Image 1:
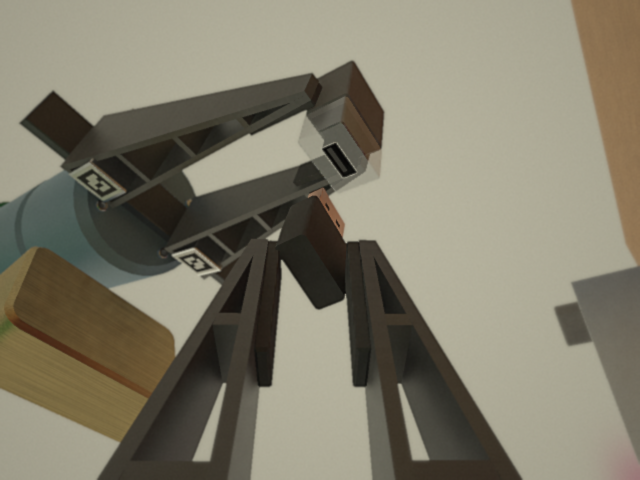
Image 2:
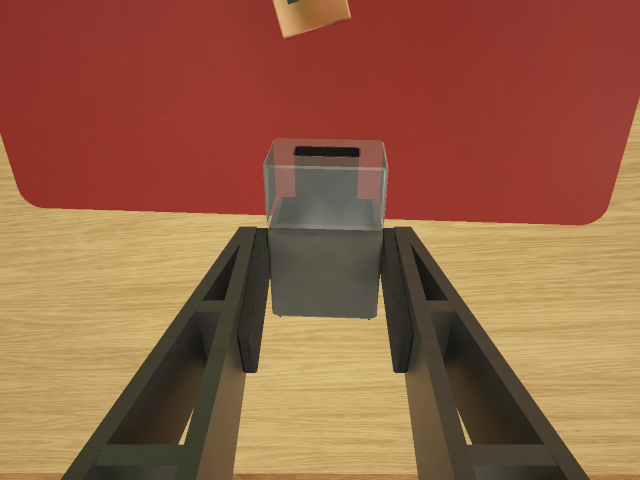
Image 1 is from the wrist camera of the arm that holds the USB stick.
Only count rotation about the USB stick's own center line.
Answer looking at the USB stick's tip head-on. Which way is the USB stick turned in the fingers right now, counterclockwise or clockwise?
Clockwise

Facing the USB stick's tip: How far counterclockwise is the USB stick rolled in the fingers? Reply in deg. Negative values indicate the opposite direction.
-31

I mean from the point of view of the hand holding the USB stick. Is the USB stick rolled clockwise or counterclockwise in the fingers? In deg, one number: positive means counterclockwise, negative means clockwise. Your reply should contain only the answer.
31

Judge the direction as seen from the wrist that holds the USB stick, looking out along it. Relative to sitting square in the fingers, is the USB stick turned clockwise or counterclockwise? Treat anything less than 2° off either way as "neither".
Counterclockwise
